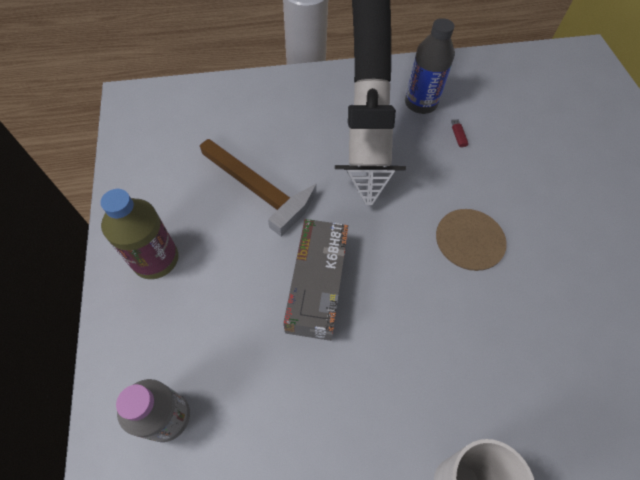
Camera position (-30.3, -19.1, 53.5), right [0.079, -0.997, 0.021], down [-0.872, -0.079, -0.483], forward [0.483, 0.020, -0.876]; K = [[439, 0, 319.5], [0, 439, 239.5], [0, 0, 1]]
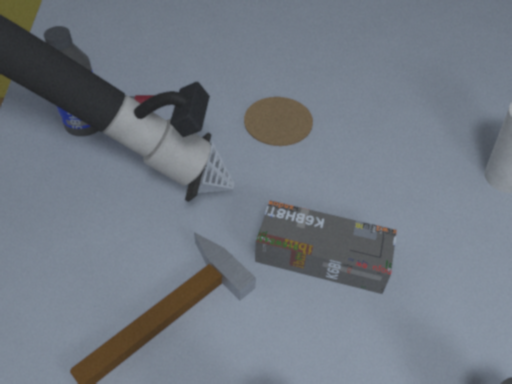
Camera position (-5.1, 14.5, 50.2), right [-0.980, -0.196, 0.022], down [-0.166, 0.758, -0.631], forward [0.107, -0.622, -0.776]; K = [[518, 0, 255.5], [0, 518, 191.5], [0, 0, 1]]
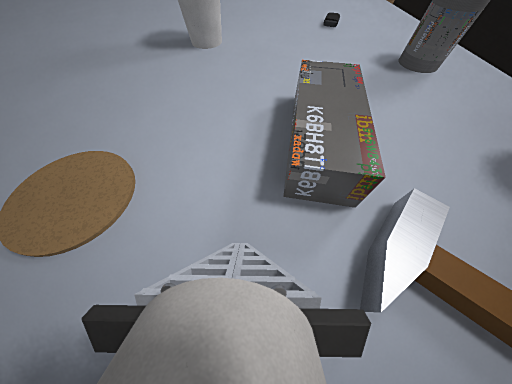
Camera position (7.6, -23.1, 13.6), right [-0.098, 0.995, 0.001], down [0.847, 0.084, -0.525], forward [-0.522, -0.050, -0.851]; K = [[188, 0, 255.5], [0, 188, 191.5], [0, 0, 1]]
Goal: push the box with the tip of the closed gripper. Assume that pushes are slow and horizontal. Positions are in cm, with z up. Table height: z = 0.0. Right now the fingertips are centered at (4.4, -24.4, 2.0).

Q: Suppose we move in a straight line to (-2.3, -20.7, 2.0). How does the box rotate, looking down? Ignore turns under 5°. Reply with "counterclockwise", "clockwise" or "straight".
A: straight

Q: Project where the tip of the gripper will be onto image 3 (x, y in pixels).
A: (298, 165)

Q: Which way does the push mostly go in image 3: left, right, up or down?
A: up

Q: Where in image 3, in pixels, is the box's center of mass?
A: (325, 124)

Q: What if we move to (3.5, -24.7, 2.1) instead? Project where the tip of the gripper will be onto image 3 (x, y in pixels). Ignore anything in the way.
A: (237, 230)
